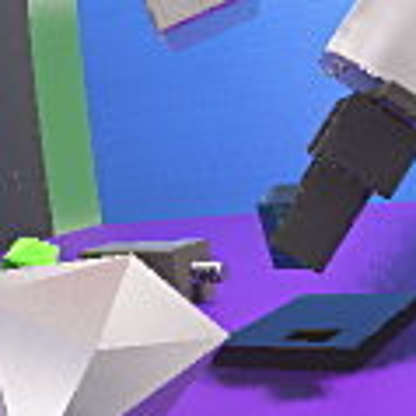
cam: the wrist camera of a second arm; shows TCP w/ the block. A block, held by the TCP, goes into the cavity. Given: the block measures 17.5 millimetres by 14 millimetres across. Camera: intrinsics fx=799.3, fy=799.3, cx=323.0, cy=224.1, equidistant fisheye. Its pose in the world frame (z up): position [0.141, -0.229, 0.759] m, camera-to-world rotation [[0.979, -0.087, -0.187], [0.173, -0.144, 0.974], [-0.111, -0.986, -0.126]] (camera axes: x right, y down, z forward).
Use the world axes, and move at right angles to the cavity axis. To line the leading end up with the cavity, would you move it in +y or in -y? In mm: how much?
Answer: Unclear from this view: somewhere between 15.0 mm -y and 1.0 mm +y. A closer look or another angle would help.
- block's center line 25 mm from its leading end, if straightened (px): [295, 190]
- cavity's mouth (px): [310, 334]
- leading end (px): [304, 260]
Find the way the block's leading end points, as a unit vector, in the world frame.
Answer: [0.05, 0.33, -0.94]
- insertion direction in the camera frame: [0.11, 0.99, 0.13]
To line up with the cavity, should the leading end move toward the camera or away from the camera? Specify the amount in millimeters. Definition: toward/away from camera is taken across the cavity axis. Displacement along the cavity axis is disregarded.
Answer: Unclear from this view: somewhere between 13.0 mm toward and 7.0 mm away. I'd look again from closer, or from another side.
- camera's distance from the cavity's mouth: 28.8 cm
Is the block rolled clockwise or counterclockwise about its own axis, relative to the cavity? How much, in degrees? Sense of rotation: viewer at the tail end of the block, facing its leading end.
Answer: Hard to tell from this view: probably between 22° clockwise and 11° counterclockwise. A closer look or another angle would help.
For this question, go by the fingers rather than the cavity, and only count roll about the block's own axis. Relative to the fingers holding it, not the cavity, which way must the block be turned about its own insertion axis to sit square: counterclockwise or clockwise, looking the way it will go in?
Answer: Counterclockwise
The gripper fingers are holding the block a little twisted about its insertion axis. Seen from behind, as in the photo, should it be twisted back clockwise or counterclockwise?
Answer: Counterclockwise
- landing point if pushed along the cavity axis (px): [312, 333]
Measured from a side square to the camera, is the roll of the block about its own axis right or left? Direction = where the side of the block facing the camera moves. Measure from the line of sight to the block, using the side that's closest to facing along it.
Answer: left
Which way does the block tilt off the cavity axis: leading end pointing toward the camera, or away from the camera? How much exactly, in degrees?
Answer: away, 18°
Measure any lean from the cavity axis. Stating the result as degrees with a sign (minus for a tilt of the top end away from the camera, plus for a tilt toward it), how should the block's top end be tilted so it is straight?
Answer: -18°
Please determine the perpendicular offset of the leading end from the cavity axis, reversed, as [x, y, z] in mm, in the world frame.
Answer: [-0.5, -2.2, 0.0]
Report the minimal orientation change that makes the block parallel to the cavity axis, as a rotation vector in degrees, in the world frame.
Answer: [-19, 3, 0]
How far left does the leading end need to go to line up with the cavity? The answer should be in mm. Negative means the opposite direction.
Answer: 1.0
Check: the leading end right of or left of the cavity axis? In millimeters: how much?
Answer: right, 1.0 mm
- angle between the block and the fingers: 49°
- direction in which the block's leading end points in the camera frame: [0.21, 0.88, 0.43]
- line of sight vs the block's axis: 62°
